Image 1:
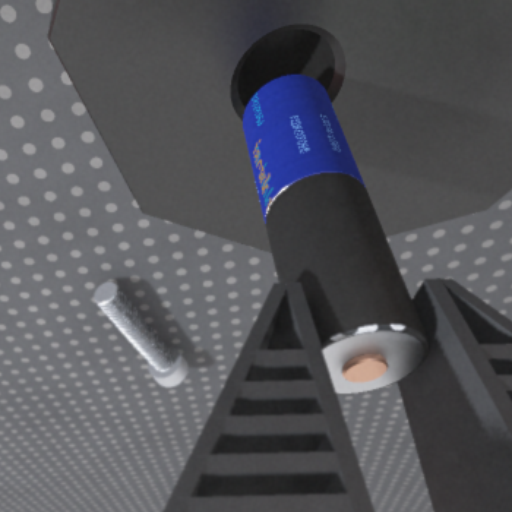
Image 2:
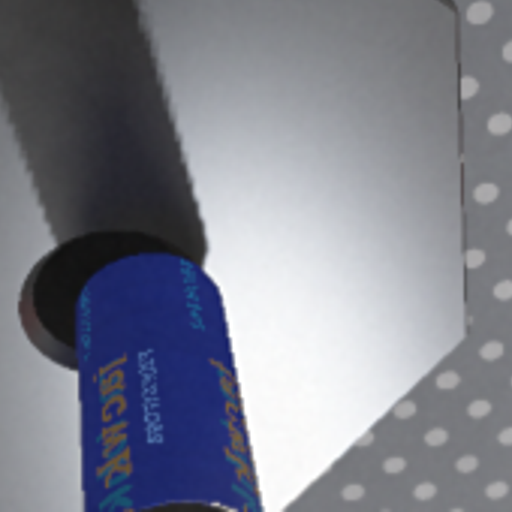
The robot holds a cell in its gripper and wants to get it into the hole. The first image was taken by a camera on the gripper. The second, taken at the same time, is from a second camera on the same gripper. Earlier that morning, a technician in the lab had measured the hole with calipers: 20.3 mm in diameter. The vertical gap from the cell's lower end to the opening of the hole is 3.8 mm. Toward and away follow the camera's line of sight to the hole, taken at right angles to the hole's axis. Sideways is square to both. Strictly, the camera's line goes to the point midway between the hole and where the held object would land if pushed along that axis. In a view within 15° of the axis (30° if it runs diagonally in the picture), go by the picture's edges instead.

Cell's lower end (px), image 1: x=285, y=115
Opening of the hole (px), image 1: x=286, y=83
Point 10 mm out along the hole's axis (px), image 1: x=294, y=110
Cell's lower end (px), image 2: x=150, y=310
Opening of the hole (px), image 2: x=112, y=304
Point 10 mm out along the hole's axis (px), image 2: x=120, y=370
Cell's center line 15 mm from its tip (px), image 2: x=162, y=417
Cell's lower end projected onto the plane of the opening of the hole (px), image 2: x=146, y=286
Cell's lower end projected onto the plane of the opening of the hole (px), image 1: x=282, y=105
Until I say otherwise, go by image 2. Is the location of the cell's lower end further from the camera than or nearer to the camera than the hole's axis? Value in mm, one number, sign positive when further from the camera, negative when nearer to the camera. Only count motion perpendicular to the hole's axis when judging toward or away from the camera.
-2.2
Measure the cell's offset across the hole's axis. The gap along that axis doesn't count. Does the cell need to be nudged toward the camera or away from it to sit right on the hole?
Away from it
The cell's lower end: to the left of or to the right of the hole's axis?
Right
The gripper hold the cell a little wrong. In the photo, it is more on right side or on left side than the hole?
Right side
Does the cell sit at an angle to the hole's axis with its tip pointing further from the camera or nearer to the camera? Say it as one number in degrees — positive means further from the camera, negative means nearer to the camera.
0
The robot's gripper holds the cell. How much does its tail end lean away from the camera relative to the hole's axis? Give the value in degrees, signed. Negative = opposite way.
0
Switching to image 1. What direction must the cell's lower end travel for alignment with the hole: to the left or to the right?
Right
